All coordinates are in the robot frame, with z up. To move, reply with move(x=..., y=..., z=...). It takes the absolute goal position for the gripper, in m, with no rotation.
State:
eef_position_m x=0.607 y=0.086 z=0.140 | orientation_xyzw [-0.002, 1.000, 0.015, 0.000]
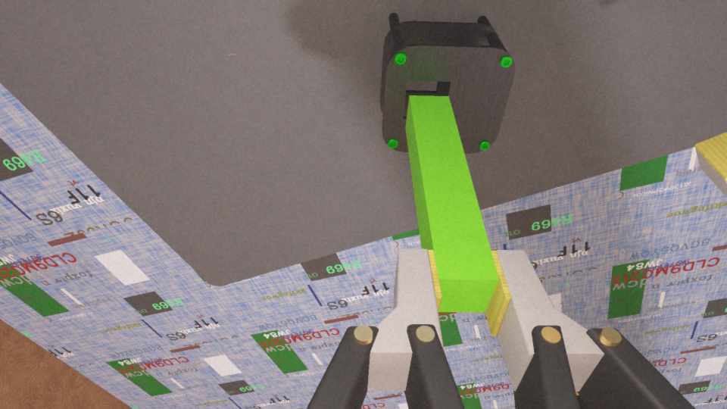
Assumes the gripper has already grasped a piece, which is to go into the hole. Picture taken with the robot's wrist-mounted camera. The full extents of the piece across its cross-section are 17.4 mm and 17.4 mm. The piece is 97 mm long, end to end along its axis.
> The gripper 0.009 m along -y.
move(x=0.607, y=0.077, z=0.140)
